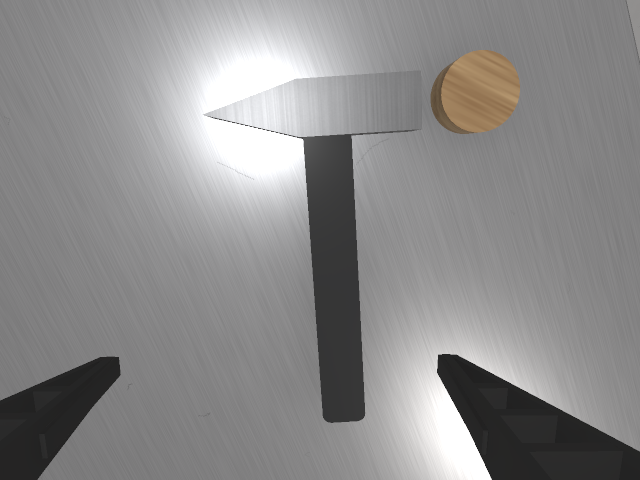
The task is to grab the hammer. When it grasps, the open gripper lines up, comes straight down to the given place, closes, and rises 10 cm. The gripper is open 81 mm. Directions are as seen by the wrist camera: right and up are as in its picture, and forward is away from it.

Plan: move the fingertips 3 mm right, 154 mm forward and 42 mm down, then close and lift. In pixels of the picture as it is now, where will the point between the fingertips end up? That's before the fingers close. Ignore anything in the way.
(306, 361)

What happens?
It swings in the fingers, since they grip too far from its center of mass.
